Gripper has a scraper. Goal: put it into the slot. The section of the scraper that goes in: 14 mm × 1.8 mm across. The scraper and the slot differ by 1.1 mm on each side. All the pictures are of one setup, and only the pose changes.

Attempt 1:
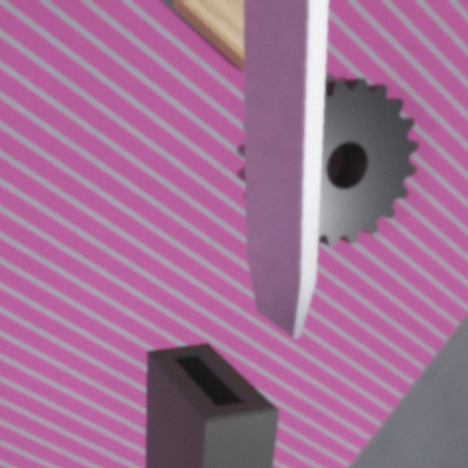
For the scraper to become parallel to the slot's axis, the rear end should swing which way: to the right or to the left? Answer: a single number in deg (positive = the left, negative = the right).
-5
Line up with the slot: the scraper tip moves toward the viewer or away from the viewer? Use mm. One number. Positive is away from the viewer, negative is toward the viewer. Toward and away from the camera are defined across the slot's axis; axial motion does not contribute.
3.6
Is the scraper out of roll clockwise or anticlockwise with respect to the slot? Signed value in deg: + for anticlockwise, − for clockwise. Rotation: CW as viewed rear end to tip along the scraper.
0
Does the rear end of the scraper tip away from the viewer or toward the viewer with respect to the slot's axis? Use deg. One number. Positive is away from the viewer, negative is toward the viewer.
-3
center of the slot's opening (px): (207, 376)

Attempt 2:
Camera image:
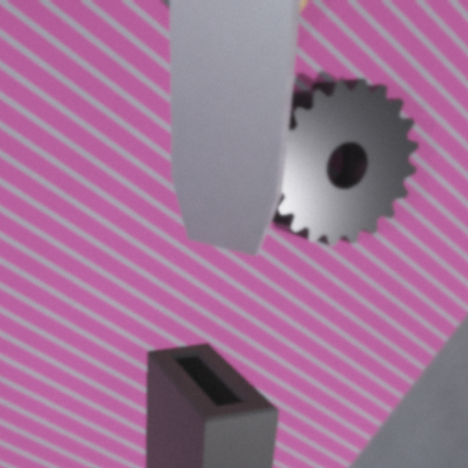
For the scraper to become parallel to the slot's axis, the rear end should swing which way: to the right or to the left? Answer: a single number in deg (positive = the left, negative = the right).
-1
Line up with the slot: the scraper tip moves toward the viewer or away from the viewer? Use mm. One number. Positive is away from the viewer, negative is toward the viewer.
2.5
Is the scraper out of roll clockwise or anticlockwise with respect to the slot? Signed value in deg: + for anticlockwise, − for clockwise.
37
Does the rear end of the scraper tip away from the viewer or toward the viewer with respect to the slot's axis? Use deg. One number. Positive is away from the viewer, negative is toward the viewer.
-11
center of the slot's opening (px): (207, 376)
